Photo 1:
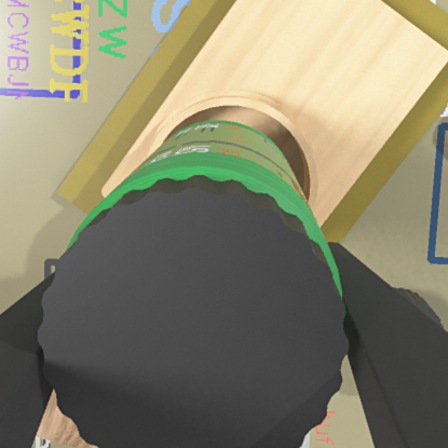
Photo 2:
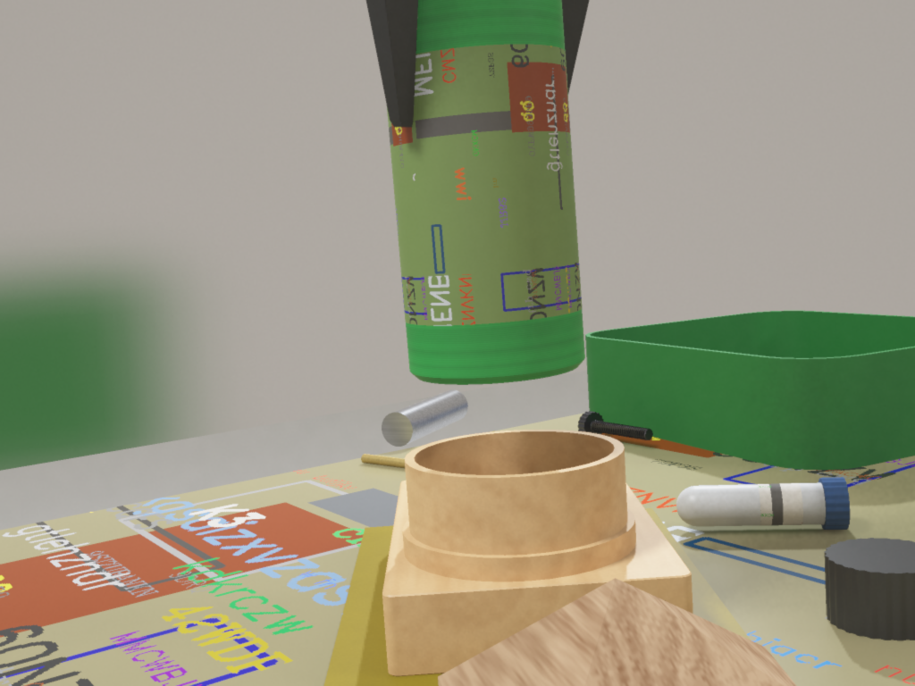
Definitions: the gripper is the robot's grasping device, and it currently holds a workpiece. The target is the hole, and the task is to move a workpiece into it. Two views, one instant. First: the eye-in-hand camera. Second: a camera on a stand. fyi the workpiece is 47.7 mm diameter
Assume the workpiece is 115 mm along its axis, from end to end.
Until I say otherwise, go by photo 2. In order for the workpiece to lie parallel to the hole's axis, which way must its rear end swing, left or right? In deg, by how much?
Right, 1 deg

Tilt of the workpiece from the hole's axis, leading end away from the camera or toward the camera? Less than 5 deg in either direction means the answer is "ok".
ok

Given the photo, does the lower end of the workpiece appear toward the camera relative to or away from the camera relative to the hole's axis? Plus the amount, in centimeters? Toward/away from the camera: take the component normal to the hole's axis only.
Toward, 0.18 cm

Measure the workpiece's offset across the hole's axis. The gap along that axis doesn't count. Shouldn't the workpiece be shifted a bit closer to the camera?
No
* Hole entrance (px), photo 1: (230, 185)
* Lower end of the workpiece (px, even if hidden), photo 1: (218, 196)
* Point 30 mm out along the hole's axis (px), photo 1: (230, 201)
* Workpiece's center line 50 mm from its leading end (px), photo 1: (211, 234)
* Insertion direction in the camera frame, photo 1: [0.02, -0.13, 0.99]
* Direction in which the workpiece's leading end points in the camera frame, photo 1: [0.04, -0.13, 0.99]
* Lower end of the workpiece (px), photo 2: (497, 370)
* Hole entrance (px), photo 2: (513, 451)
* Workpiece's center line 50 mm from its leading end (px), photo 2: (483, 185)
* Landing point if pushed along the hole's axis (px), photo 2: (502, 453)
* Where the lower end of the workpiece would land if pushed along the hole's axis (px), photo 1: (219, 183)

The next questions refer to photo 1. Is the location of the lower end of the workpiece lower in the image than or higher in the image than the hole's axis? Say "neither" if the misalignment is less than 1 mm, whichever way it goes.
neither

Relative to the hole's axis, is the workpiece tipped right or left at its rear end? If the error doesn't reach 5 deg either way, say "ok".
ok

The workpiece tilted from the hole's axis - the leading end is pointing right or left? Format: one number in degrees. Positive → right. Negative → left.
+1
